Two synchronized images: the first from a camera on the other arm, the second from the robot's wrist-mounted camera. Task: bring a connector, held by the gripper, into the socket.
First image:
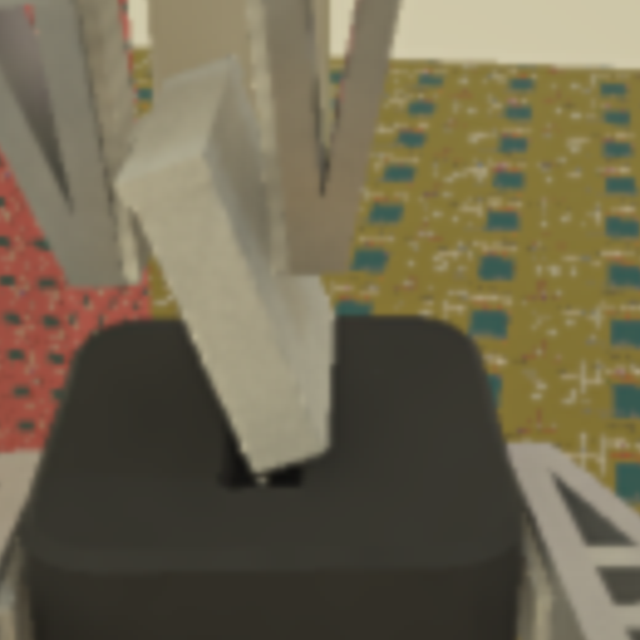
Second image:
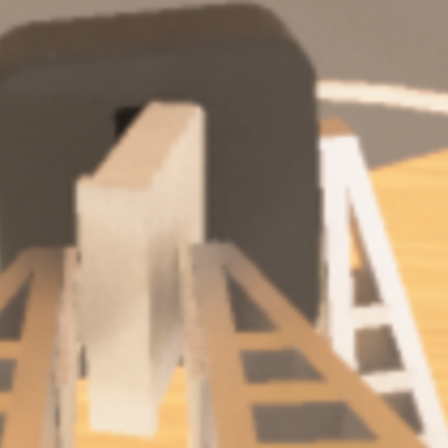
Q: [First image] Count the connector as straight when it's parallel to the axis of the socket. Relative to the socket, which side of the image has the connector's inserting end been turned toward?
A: Right
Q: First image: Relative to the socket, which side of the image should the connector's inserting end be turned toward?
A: Left
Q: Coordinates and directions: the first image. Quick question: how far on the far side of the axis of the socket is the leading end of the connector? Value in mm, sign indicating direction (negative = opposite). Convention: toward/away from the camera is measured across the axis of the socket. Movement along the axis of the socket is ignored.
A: 1
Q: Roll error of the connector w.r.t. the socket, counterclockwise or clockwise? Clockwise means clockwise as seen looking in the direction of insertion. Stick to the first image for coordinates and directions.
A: Clockwise
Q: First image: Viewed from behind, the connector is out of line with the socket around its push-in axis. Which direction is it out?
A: Clockwise
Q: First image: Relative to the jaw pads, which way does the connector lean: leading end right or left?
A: Right
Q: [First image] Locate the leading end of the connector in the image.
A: (298, 387)
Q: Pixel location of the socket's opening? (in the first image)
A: (264, 407)
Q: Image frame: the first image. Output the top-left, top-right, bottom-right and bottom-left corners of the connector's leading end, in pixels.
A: (273, 333), (335, 313), (327, 454), (253, 476)
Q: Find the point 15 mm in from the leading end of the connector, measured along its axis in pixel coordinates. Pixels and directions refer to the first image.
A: (238, 246)
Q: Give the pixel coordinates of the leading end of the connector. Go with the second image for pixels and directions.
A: (176, 209)
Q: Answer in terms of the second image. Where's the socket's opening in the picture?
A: (151, 212)
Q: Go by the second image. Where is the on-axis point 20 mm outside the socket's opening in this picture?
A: (168, 285)
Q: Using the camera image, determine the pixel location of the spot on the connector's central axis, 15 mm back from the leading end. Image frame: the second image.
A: (146, 262)
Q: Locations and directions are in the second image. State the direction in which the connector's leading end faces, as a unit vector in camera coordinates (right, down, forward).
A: [0.24, -0.43, 0.87]
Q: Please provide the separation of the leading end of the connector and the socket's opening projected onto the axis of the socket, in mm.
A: 2
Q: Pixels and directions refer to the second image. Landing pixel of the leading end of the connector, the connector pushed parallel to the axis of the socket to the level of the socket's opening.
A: (175, 204)
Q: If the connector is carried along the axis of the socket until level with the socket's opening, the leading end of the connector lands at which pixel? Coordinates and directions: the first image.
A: (298, 403)
